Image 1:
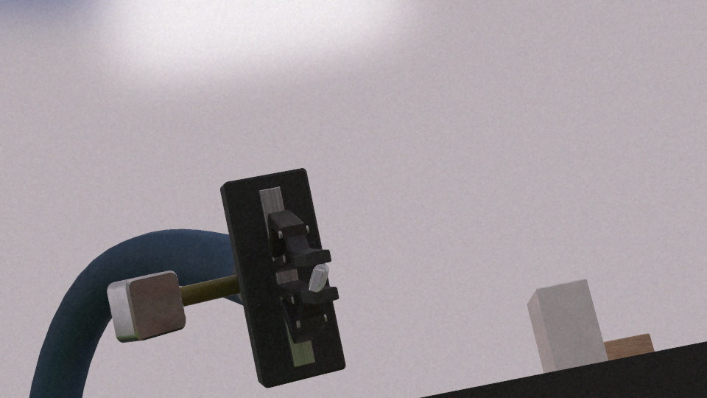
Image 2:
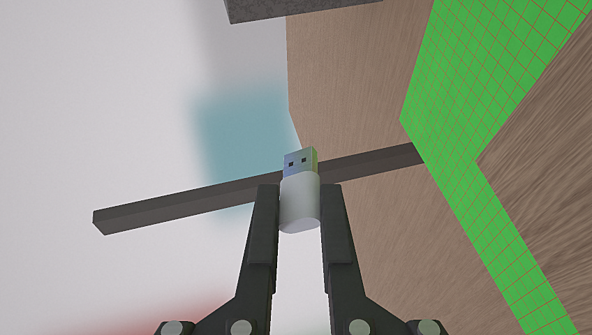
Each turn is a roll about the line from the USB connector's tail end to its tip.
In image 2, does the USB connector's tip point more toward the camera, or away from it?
away
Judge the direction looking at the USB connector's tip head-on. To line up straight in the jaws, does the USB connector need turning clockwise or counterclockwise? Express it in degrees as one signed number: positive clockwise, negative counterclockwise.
-29
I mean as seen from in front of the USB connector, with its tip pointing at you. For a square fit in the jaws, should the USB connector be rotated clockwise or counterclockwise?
counterclockwise
